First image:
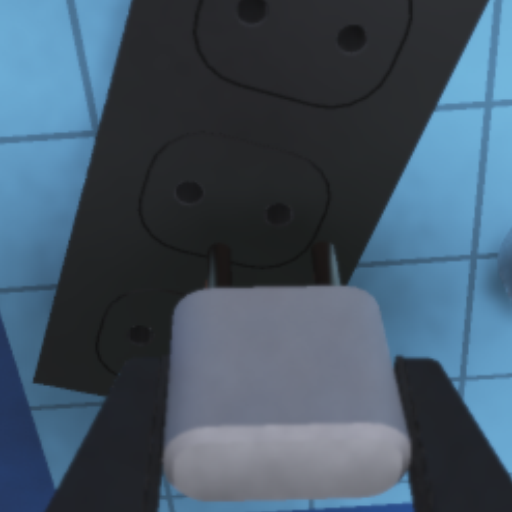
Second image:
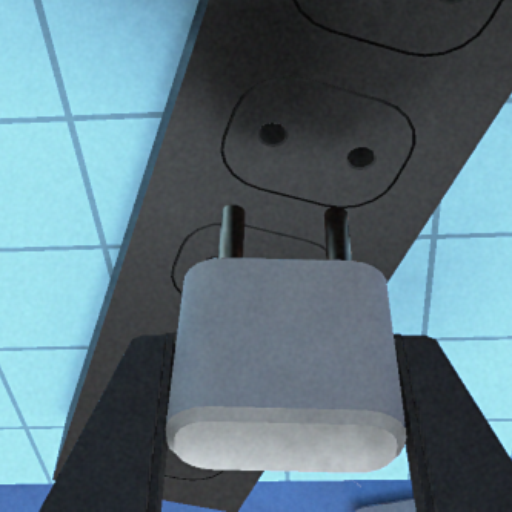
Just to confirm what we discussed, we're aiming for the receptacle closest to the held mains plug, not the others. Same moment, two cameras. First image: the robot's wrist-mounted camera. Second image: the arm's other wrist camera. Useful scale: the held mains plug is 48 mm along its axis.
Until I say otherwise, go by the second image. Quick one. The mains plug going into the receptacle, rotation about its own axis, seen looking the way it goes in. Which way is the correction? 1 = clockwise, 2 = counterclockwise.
1

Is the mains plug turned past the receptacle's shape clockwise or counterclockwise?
counterclockwise

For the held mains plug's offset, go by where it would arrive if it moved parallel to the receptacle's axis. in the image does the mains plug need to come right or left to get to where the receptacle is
right

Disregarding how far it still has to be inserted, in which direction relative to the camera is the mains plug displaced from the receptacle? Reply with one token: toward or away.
away
